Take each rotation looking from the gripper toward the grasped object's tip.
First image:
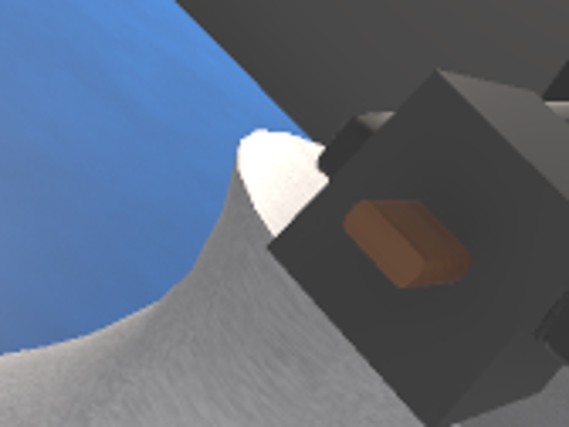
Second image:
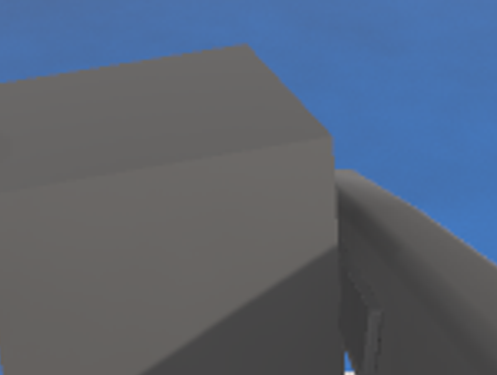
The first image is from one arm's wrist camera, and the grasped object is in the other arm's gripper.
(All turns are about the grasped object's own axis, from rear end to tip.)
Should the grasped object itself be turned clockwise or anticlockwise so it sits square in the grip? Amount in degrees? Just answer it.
8° clockwise
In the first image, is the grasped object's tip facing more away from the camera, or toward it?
toward
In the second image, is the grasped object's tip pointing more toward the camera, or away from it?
away
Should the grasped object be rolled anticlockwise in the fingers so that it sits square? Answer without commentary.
no
